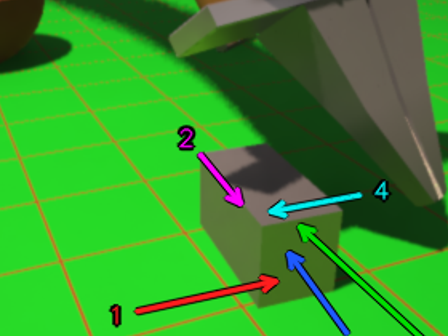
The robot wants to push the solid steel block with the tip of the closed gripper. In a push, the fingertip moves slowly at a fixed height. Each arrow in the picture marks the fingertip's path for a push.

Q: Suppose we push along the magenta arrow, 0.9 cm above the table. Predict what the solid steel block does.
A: It slides along with almost no turn.
